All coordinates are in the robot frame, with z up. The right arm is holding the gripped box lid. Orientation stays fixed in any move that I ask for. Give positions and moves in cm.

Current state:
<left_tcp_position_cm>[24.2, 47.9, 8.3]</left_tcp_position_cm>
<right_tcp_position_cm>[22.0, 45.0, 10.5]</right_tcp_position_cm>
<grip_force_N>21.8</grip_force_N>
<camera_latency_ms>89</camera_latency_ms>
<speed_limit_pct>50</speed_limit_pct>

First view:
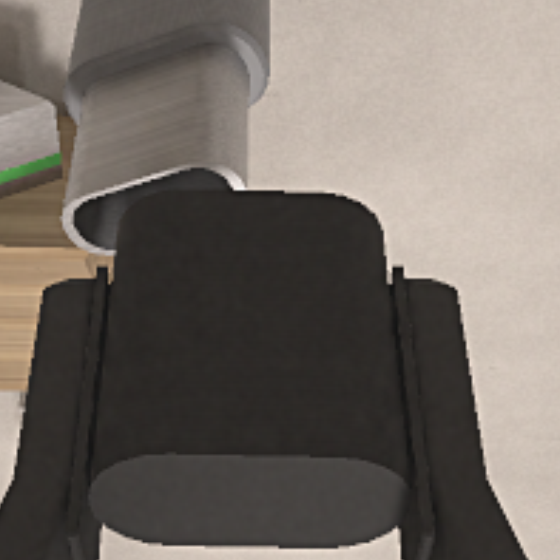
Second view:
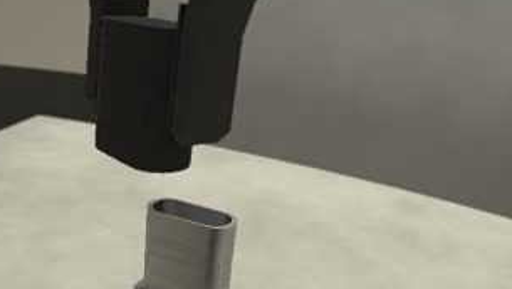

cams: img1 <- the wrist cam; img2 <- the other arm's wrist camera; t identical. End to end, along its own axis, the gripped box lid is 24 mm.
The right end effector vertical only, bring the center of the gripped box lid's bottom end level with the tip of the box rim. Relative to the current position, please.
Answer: [0.0, 0.0, -0.9]
